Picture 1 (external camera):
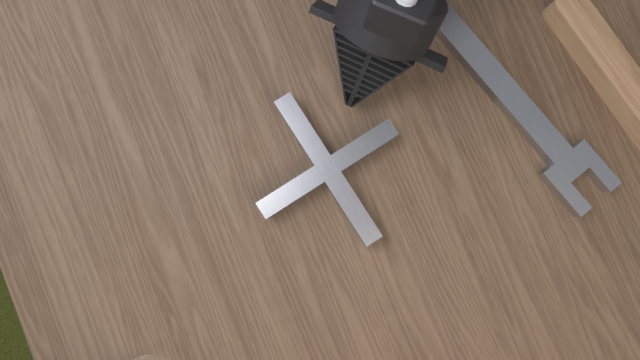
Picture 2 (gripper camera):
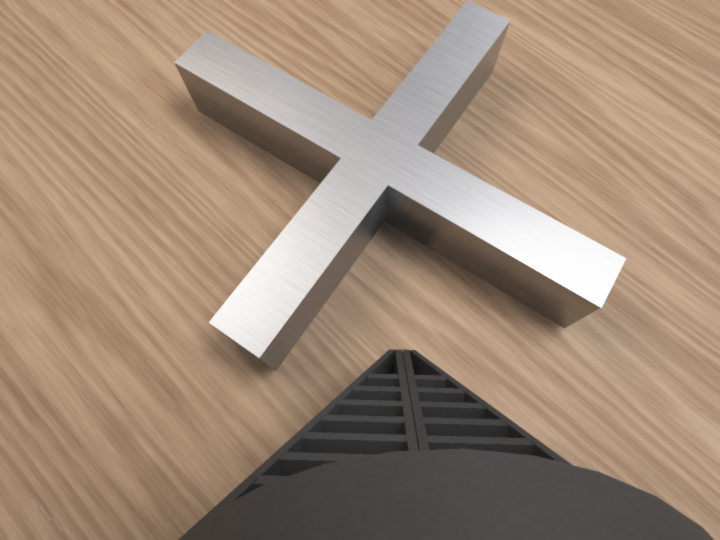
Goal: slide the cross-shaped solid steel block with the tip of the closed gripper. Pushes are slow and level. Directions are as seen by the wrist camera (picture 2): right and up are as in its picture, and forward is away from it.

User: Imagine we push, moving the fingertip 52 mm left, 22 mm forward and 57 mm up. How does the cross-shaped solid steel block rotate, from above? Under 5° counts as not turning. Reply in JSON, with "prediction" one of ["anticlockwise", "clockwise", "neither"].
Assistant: {"prediction": "clockwise"}

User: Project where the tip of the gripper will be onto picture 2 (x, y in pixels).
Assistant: [233, 186]
